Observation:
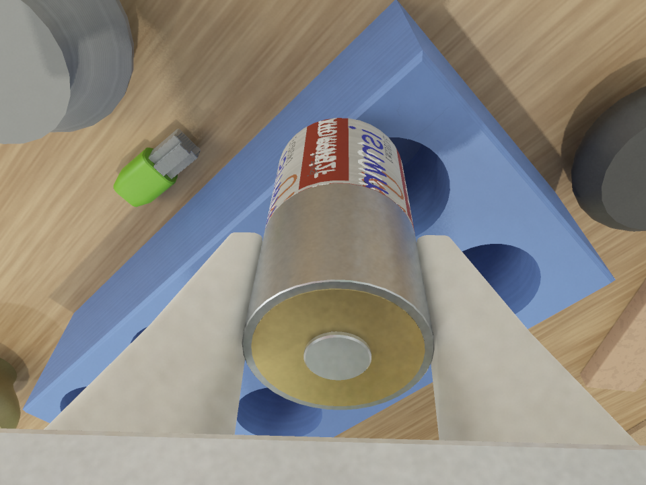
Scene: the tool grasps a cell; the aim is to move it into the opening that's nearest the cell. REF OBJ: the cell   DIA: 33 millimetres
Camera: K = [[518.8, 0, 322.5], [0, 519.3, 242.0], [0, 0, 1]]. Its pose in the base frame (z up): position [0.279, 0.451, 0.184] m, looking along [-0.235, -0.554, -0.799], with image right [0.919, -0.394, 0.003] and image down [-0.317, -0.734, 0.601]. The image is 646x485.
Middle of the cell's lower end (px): [340, 175]
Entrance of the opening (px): [387, 194]
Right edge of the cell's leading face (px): [402, 168]
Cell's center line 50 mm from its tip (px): [338, 308]
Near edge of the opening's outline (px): [381, 138]
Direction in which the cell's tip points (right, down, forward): [0.03, -0.60, 0.80]
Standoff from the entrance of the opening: 6.9 mm
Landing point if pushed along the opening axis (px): [339, 163]

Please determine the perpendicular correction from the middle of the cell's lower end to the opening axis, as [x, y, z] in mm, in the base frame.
[8.8, -14.8, 0.0]

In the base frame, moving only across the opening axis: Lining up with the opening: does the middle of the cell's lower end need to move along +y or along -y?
-y

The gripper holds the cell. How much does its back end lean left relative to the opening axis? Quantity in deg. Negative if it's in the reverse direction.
2

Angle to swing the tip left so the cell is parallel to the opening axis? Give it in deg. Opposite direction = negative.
2

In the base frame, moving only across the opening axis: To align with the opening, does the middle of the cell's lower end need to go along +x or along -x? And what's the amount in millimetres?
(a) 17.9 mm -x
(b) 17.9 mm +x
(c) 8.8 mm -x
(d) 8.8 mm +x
d

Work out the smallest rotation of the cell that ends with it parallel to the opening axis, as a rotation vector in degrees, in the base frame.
[1, 2, 0]

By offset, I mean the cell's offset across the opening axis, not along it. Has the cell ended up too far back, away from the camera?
No

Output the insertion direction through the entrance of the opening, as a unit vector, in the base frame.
[0.00, 0.00, -1.00]
